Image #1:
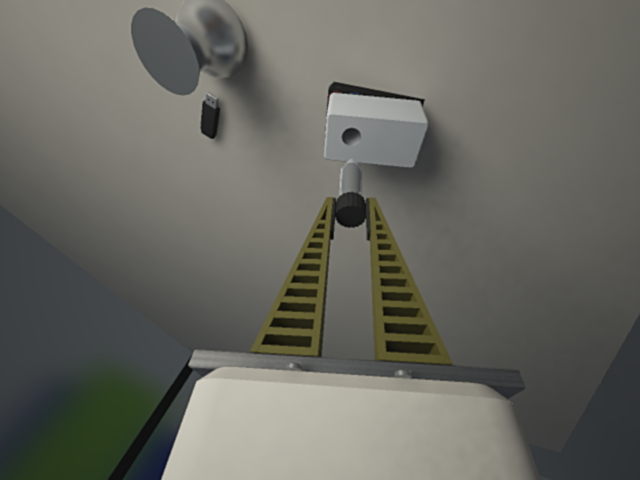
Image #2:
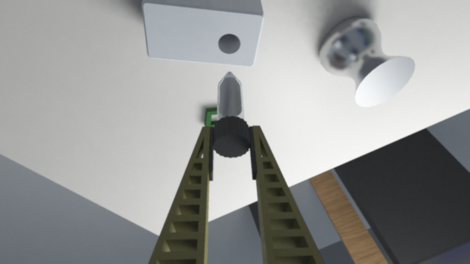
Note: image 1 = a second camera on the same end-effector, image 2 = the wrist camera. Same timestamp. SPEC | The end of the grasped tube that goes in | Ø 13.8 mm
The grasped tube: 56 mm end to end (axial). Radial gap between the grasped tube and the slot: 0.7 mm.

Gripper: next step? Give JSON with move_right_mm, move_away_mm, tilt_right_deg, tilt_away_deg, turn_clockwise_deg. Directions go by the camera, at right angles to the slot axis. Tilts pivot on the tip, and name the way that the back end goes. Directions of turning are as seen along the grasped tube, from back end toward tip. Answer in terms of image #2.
{"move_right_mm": 0.4, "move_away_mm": 0.1, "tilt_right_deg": 0, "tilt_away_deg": 0, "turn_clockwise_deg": 0}
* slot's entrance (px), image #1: (351, 137)
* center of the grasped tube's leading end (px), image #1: (351, 160)
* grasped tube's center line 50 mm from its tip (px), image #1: (350, 210)
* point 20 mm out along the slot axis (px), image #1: (351, 150)
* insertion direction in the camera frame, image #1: [0.08, -0.73, 0.68]
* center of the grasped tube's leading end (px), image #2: (229, 73)
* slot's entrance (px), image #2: (229, 44)
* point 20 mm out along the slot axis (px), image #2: (229, 61)
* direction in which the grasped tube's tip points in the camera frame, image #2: [-0.03, -0.74, 0.67]
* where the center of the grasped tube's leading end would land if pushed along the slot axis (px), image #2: (228, 44)
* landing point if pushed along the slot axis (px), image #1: (351, 137)
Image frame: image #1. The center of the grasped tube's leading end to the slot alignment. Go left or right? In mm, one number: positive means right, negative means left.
0
